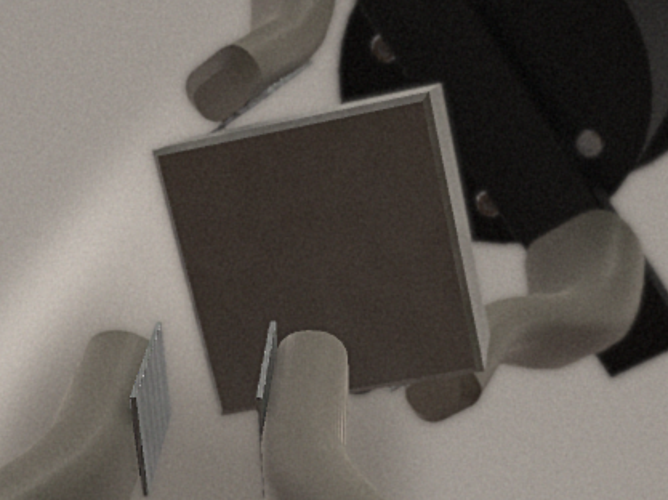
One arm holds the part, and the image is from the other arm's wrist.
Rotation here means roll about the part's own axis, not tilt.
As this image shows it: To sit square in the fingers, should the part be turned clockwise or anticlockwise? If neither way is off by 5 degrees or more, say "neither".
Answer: Anticlockwise
